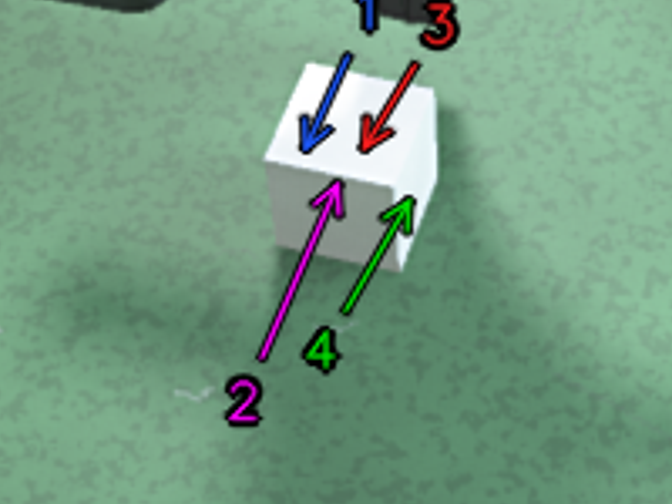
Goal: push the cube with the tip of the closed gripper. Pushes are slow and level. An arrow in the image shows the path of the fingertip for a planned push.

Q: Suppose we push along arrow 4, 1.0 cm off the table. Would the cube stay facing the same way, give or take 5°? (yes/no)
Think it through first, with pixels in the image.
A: The push goes from [345, 311] to [409, 201].
In the image, it goes mostly up.
The center of mass is at [354, 168]. Projected to the push's height, it's at [354, 173].
The push's line passes right of the center of mass.
Pushing up, right of the center of mass, turns it counterclockwise.
Answer: no
